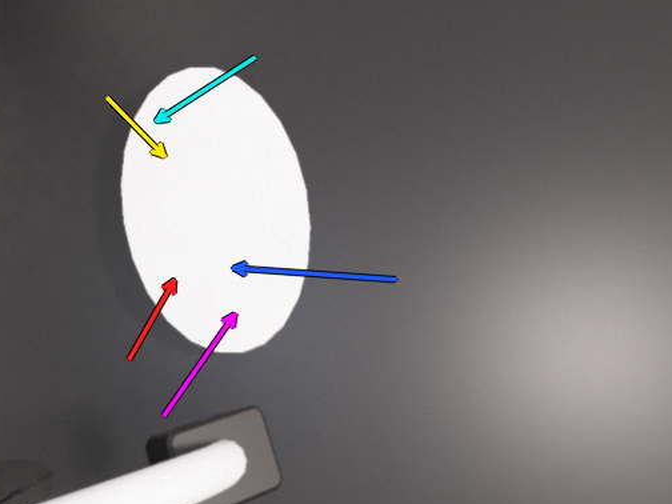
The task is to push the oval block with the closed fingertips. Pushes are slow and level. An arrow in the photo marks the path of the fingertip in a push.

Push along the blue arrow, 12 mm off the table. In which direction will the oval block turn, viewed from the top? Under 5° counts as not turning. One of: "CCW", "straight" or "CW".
CW
